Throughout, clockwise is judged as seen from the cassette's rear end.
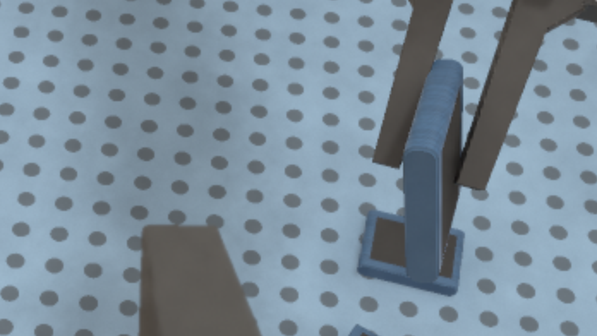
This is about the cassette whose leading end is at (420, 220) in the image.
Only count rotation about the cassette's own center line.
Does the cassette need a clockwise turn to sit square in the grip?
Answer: No
